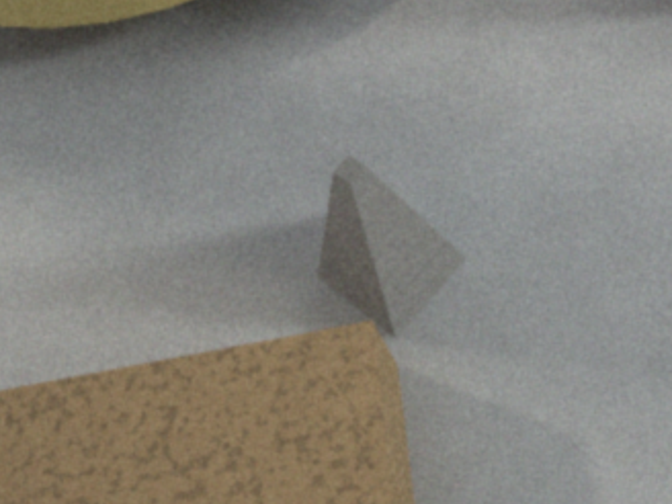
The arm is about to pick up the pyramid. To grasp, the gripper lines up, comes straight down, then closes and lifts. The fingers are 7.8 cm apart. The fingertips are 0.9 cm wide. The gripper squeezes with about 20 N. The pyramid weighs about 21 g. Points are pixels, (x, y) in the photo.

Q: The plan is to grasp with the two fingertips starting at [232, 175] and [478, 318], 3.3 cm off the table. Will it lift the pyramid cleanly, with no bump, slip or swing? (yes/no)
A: yes
